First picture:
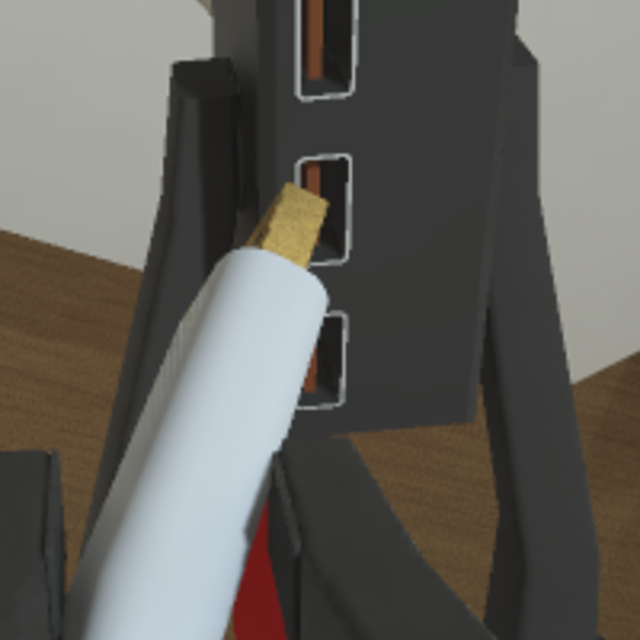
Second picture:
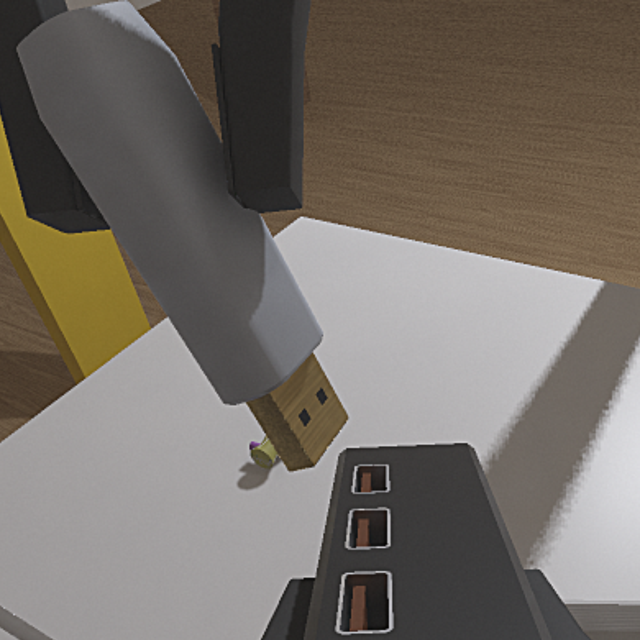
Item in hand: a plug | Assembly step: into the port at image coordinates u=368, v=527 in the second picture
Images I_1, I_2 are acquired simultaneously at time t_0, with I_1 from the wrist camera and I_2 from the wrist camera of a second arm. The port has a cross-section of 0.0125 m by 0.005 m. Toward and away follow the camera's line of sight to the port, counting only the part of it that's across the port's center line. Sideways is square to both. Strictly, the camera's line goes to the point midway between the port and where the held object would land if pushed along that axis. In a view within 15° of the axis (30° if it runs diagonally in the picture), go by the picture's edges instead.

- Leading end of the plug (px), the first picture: (281, 230)
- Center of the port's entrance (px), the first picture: (322, 211)
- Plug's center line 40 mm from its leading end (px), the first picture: (159, 563)
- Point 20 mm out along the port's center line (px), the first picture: (366, 322)
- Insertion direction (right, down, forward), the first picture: [-0.04, -0.56, 0.83]
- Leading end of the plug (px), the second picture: (320, 444)
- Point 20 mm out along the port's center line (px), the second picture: (360, 381)
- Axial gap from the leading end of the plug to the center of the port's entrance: 10.5 mm
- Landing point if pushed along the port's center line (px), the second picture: (326, 515)
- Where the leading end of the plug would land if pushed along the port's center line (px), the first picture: (263, 177)

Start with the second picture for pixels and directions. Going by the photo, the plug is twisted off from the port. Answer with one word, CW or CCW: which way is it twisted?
CW

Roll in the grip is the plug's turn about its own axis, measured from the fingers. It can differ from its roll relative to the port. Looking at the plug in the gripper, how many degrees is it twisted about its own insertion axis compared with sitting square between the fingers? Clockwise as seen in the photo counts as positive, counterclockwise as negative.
23°

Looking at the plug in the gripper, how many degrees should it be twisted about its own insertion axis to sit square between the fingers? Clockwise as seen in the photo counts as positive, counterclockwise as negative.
-23°

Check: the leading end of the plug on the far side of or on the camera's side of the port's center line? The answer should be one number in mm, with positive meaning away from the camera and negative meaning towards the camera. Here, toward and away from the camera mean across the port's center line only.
5.3

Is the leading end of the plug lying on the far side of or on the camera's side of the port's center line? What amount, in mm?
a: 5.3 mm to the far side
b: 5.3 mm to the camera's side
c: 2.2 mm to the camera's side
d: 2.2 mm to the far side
a

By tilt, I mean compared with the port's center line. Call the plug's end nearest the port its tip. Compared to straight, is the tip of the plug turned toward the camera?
No

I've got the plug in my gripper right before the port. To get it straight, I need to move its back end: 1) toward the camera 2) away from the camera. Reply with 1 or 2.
2

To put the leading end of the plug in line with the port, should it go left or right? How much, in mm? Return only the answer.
Right, 5.8 mm

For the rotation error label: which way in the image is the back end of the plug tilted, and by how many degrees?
Left, 24°

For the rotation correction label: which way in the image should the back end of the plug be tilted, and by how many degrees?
Right, 24°

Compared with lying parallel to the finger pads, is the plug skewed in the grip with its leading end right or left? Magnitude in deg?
Right, 20°
